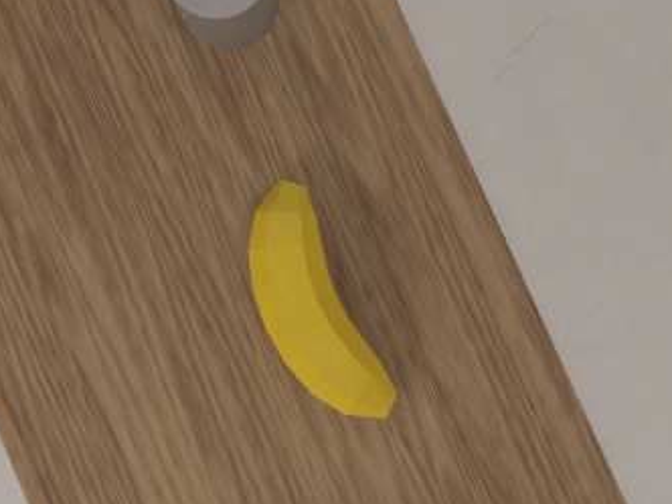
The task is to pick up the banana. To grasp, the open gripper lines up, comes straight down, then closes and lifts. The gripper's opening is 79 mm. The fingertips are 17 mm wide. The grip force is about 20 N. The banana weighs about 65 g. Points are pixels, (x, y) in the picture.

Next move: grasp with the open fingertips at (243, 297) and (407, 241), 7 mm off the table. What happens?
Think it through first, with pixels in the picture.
Way in: clear.
The fingers overlap it by 23 mm from their tips.
Width at the pads: 38 mm
Once gripped, the pads press on it head-on.
Weight: about 65 g
Center of mass: (309, 308), 15 mm horizontally from the middle of where it's gripped
The pads can hold that.
Answer: It's held firmly, and lifts cleanly.
